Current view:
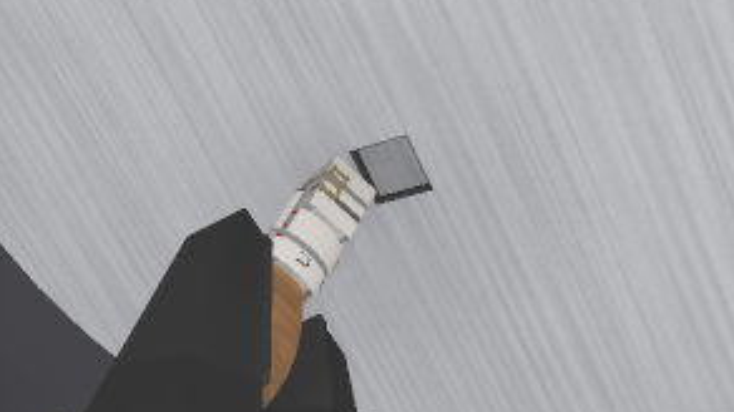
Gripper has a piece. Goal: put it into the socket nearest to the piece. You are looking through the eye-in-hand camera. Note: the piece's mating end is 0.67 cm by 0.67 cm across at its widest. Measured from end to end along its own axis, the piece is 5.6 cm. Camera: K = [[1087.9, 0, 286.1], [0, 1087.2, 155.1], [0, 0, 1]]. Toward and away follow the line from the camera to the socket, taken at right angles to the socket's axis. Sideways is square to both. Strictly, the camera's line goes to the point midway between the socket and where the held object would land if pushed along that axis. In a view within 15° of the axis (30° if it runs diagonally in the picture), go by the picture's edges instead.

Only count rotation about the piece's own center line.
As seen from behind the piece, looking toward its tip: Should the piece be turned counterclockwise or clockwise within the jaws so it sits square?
clockwise
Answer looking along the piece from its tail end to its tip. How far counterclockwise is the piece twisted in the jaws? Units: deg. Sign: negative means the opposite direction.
+21.5
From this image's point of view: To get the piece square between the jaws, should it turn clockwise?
yes
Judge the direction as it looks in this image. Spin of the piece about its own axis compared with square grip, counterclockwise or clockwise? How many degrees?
21.5° counterclockwise
